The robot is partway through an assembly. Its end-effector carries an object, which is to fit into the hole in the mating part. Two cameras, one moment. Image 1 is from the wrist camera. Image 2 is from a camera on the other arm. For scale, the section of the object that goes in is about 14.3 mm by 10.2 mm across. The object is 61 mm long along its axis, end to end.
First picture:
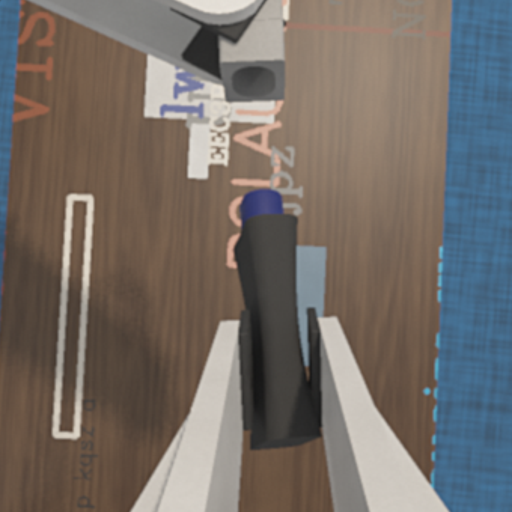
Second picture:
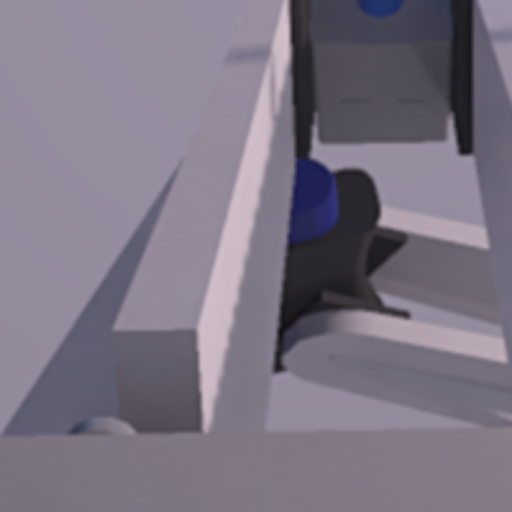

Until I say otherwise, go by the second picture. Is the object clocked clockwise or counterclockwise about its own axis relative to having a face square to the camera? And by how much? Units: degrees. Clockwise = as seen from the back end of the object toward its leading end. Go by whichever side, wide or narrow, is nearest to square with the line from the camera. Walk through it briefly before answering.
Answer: Across its leading end, its midline runs from (251, 196) to (331, 177)
Square to the camera, that would run from (251, 194) to (331, 178)
So it's rolled about 2° clockwise
Answer: clockwise, 2 degrees

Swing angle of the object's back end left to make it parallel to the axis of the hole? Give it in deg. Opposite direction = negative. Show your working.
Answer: Leading end at (291, 186)
30 mm back along its center line: (305, 264)
If it were straight, that would be at (302, 274)
The difference has a component of 3.6 px right
At about 5.52 px/mm, that's 3.6 / 5.52 = 0.7 mm
Its back end leans asin(0.7 / 30) = 1° that way, so its leading end points left
Answer: 1

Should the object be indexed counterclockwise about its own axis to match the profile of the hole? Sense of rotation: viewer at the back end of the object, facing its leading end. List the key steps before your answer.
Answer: Across its leading end, its midline runs from (251, 196) to (331, 177)
Matched to the hole, that would run from (251, 188) to (332, 185)
So it's rolled about 13° clockwise
Answer: yes

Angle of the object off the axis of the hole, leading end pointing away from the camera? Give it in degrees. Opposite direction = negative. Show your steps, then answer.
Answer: Leading end at (291, 186)
30 mm back along its center line: (305, 264)
If it were straight, that would be at (302, 274)
The difference has a component of 9.1 px away from the camera
At about 5.08 px/mm, that's 9.1 / 5.08 = 1.8 mm
Its back end leans asin(1.8 / 30) = 3° that way, so its leading end points toward the camera
Answer: -3

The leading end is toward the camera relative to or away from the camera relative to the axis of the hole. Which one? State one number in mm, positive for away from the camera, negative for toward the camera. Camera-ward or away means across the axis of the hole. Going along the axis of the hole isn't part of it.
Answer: 1.4

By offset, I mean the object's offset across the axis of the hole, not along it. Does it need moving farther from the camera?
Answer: No.

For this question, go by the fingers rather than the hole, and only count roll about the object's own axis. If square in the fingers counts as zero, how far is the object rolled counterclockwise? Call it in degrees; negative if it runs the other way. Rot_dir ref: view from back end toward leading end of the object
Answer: -13
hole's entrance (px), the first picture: (253, 82)
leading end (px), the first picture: (260, 199)
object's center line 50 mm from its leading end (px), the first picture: (279, 395)
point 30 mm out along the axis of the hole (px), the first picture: (257, 197)
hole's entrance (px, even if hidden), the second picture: (382, 100)
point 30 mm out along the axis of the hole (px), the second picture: (385, 204)
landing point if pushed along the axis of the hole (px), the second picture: (281, 100)
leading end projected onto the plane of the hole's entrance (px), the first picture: (257, 112)
